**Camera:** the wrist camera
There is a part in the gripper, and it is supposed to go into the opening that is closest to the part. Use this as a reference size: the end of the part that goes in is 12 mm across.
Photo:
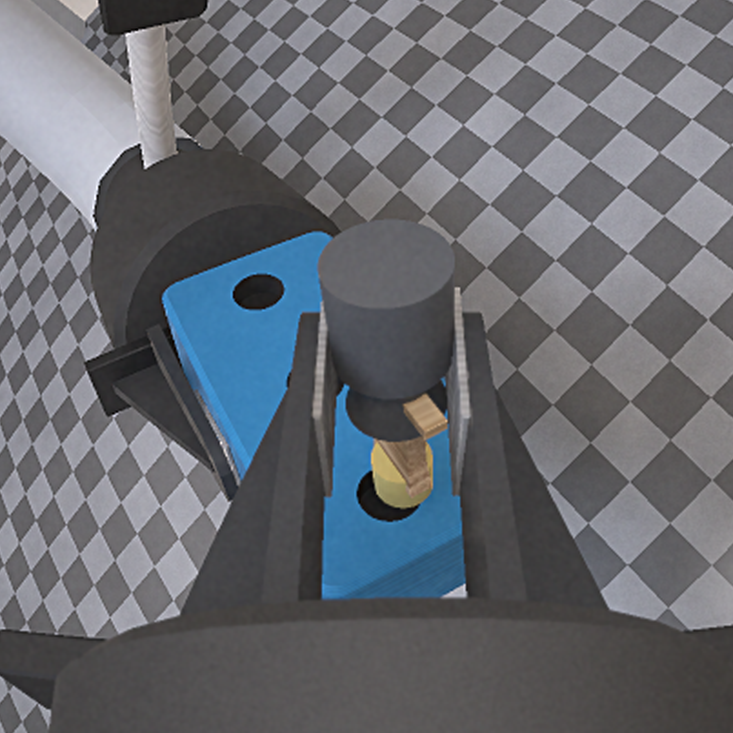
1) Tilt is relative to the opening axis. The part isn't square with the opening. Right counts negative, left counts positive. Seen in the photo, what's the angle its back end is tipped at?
3°
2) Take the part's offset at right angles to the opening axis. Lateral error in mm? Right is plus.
2.9 mm
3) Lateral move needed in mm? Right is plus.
-2.9 mm
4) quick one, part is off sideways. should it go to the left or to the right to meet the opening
to the left
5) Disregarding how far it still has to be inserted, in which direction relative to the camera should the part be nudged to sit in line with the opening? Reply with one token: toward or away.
toward
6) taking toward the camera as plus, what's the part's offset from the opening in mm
-1.8 mm
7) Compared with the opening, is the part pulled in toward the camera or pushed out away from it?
Pushed out
